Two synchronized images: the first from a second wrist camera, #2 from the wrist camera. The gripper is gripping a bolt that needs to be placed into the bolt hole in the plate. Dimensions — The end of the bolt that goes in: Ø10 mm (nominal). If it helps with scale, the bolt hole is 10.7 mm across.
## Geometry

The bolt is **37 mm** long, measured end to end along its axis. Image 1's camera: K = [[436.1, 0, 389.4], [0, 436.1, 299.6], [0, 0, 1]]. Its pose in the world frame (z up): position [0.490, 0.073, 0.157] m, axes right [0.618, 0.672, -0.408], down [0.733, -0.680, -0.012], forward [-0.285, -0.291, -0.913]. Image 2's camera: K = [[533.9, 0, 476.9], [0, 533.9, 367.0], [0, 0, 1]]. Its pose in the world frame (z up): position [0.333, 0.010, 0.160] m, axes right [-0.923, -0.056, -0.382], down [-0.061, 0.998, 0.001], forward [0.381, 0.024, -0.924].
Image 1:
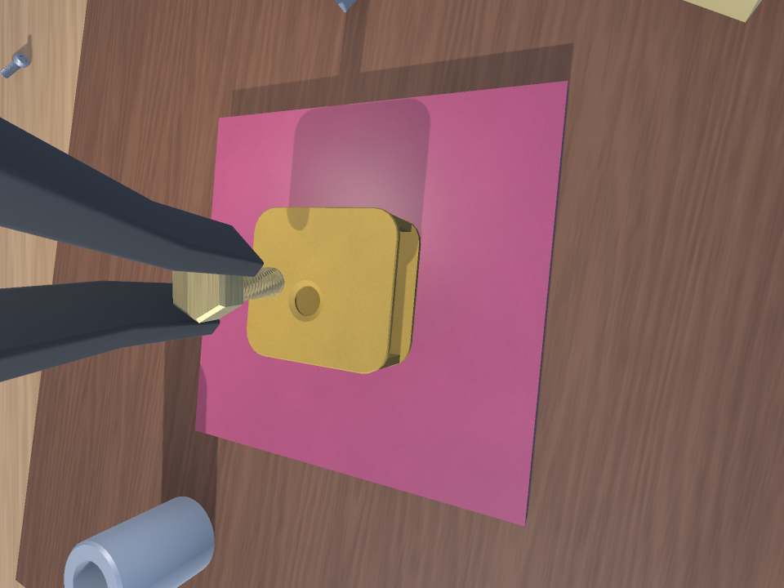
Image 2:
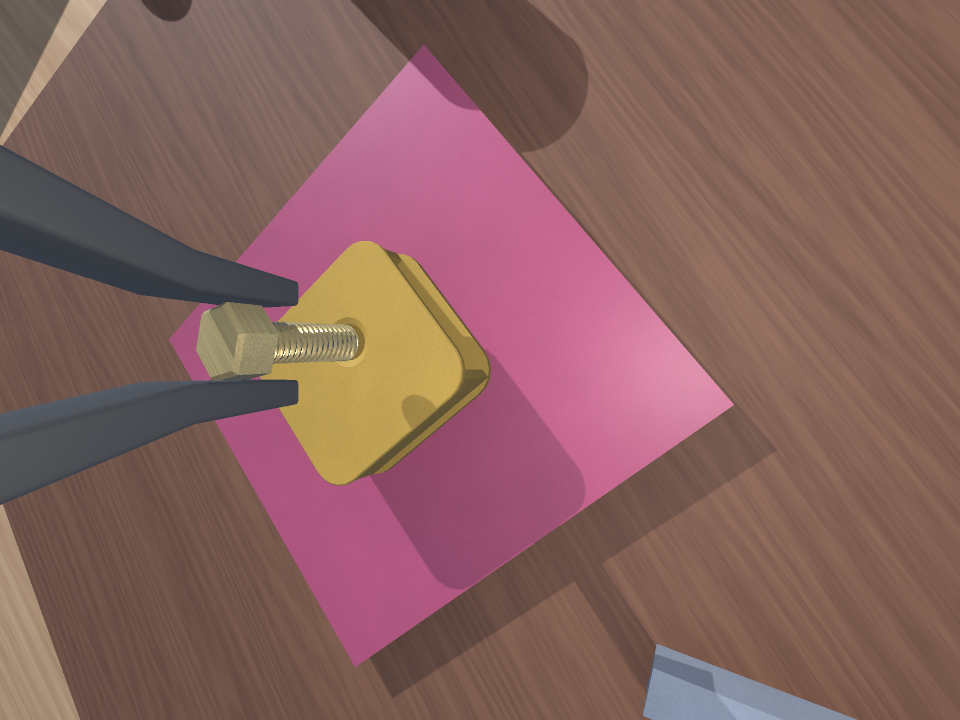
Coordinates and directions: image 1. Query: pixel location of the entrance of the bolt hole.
[305, 300]
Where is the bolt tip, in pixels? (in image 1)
[271, 281]
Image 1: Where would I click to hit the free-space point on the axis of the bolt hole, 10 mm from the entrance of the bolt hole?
[287, 300]
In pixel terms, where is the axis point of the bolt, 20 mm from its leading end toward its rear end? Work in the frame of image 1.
[235, 284]
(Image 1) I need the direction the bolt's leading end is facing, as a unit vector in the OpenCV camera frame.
[0.26, -0.08, 0.96]
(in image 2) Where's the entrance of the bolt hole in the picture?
[347, 342]
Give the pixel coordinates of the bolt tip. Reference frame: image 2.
[346, 342]
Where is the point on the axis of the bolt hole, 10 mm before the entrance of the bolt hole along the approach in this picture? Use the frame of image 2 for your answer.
[325, 340]
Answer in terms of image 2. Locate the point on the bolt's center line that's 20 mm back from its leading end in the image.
[283, 342]
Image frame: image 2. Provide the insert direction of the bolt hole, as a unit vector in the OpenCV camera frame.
[0.38, 0.00, 0.92]
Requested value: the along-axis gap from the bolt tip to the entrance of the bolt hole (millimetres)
11.7 mm
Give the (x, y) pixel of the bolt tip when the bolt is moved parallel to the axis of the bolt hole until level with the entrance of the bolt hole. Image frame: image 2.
[371, 344]
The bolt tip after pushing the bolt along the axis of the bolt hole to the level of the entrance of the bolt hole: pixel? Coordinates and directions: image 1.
[293, 283]
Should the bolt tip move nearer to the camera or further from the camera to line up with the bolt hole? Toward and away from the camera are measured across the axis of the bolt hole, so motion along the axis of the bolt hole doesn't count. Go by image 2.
further
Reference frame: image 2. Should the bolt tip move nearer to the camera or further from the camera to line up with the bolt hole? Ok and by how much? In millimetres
further, 8.2 mm
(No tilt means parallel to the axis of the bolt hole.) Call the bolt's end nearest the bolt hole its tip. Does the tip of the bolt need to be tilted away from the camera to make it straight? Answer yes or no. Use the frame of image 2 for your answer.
yes
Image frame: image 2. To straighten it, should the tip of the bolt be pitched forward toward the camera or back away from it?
The tip should be pitched back away from the camera.
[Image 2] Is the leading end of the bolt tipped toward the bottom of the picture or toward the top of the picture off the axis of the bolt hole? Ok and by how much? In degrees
up, 3°
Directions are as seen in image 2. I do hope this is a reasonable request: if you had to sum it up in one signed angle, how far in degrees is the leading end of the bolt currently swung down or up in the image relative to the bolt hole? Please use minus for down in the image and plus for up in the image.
+3°
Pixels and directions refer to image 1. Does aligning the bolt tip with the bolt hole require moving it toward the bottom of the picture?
yes
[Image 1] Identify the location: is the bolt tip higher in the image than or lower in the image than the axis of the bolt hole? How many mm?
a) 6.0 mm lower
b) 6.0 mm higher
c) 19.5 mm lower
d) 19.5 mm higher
b
